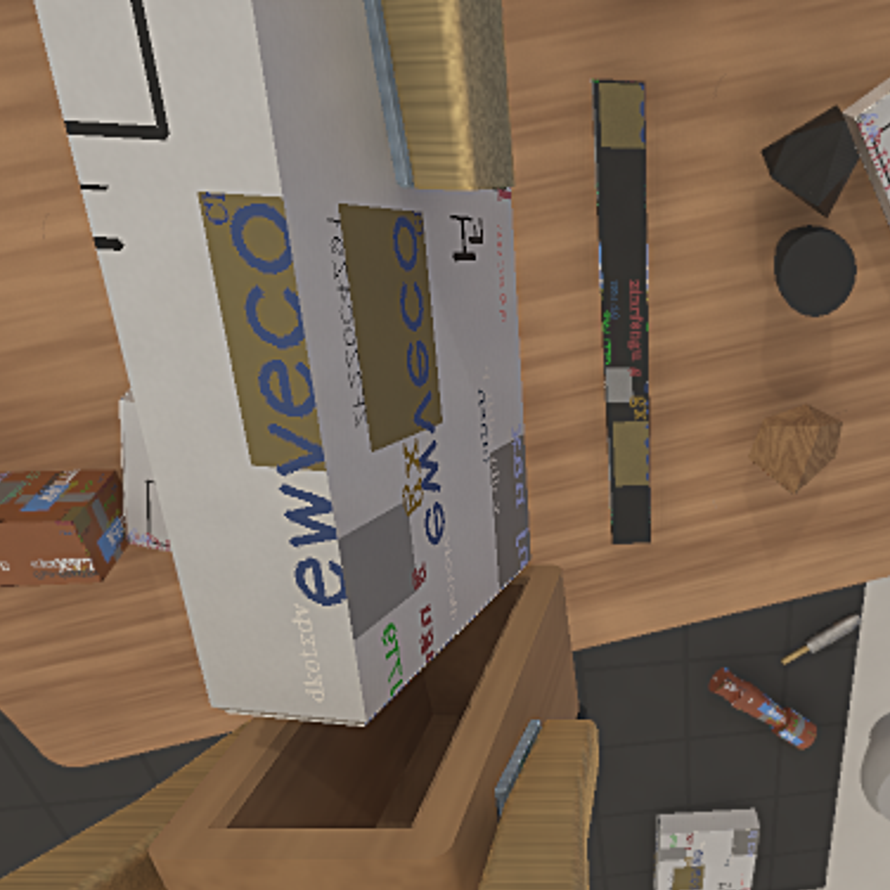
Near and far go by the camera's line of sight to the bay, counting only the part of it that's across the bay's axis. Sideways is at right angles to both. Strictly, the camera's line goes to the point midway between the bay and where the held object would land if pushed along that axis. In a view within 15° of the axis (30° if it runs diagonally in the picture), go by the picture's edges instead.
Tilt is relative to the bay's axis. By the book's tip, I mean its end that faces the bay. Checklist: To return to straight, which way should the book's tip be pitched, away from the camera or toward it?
The tip should be pitched 4.6° away from the camera.
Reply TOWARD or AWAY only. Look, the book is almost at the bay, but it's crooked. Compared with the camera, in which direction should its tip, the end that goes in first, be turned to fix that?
AWAY
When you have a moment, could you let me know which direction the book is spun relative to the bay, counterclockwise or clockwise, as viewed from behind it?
Clockwise
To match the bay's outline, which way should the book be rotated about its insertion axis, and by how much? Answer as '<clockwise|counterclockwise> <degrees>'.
counterclockwise 5.6
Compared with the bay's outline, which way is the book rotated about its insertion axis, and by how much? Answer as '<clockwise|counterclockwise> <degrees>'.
clockwise 5.6
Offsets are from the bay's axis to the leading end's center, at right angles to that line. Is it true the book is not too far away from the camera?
No
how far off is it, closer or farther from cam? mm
farther, 4.1 mm
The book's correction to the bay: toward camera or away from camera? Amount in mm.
Toward camera, 4.1 mm.
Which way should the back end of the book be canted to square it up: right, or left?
It should be canted left.
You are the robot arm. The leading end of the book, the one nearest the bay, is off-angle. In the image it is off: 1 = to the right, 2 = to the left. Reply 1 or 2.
2
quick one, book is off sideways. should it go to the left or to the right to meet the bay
to the left
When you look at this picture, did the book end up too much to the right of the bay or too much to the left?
right
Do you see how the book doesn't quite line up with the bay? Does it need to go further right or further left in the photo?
It needs to go further left.
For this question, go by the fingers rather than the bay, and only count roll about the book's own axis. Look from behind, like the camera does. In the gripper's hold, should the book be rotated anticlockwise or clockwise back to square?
It should be rotated clockwise by 22.5 degrees.
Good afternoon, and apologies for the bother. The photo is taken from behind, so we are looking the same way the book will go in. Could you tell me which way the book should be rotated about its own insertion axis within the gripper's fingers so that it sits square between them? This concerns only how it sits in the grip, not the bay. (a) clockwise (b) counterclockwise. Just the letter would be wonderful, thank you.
a
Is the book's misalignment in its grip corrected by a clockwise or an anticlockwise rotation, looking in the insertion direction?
Clockwise
